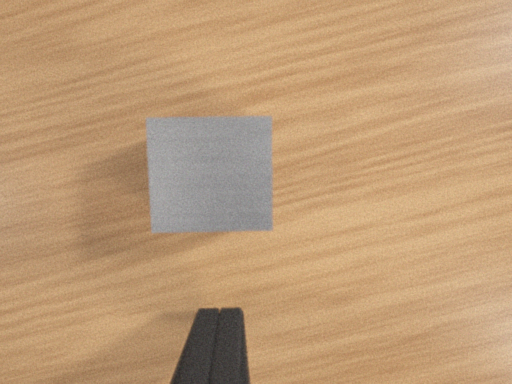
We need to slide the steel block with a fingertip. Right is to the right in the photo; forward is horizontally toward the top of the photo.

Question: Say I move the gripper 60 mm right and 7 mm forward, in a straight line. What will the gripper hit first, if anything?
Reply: Nothing

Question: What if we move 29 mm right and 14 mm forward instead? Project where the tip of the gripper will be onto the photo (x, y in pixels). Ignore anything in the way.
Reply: [319, 282]
